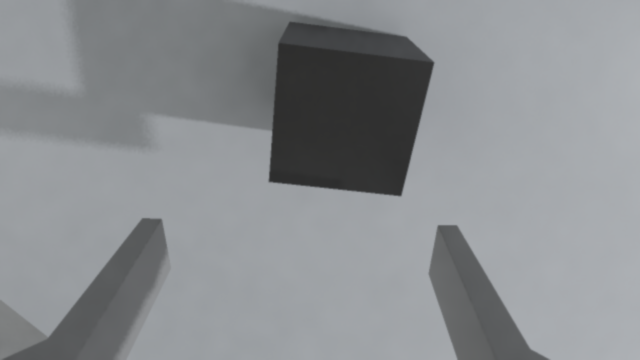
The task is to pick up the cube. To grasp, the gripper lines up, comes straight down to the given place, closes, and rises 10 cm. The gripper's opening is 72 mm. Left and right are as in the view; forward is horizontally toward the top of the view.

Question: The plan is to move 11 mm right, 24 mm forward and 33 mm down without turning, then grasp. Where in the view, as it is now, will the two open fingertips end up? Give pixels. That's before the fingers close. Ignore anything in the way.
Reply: (223, 118) and (453, 124)

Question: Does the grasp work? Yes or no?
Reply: Yes
